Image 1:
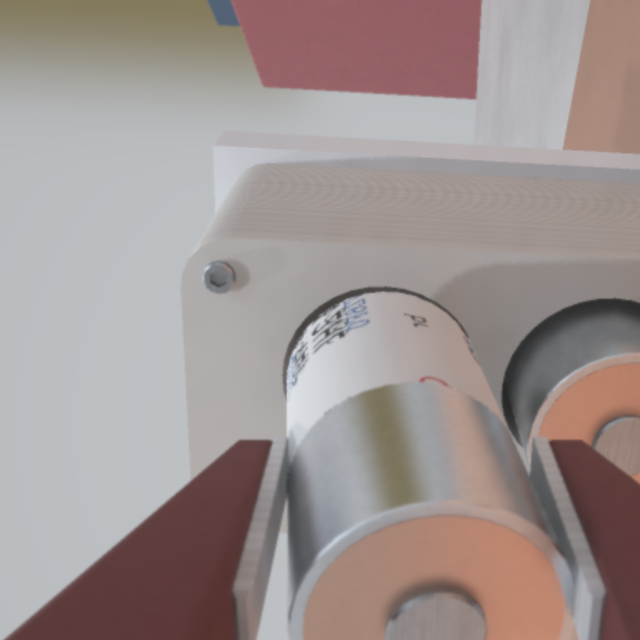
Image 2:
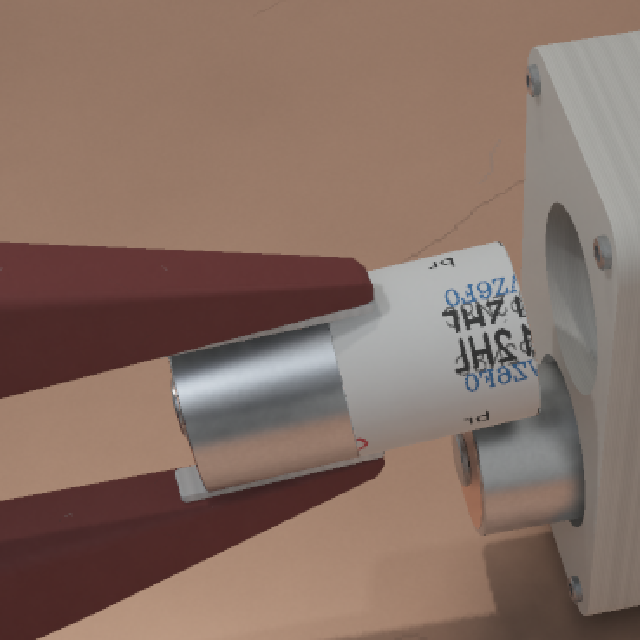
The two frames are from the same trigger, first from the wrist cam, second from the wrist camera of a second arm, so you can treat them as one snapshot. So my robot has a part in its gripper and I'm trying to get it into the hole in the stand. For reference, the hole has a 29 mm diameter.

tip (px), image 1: (382, 381)
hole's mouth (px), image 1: (380, 380)
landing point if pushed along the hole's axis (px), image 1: (381, 355)
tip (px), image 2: (520, 328)
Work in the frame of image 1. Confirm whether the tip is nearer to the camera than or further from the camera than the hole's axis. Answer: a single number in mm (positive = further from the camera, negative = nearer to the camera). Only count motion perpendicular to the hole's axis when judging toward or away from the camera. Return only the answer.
-4
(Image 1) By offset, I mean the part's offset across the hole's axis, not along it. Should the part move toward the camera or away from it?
away
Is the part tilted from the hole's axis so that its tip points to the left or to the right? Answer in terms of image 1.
left
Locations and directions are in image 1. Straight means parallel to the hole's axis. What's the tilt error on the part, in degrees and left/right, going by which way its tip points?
5° left
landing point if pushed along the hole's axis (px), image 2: (577, 318)
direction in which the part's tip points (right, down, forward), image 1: [-0.10, -0.47, 0.87]
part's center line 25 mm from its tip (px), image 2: (353, 366)
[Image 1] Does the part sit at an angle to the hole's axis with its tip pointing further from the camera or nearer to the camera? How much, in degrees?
0 deg
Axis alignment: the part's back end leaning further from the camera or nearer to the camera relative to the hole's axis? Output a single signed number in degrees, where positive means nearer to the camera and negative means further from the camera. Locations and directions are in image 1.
0
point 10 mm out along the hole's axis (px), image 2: (504, 310)
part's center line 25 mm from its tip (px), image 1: (403, 477)
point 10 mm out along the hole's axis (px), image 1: (381, 411)
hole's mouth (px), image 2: (570, 299)
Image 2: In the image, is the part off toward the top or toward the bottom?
Bottom
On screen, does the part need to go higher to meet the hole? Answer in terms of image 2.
Yes
